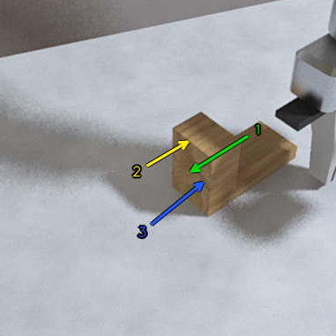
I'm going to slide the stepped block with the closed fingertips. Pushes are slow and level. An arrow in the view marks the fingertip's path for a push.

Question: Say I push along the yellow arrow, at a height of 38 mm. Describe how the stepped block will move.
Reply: It slides, and turns clockwise by about 15° (seen from above).
